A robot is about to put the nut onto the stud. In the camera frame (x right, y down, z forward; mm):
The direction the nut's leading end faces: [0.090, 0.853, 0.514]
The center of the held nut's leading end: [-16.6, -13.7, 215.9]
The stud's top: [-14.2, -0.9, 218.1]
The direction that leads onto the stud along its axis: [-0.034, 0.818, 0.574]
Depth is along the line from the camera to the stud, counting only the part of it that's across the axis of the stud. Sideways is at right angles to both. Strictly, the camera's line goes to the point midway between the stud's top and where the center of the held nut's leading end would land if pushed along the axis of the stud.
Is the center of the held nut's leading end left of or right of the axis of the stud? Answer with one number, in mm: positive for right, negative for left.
-2

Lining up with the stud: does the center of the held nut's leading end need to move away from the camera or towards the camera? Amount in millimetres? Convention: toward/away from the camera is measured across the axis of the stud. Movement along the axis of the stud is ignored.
Towards, 6 mm

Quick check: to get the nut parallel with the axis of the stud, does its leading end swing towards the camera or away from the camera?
Away

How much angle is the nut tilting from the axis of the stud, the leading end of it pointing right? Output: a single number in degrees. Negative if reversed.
7
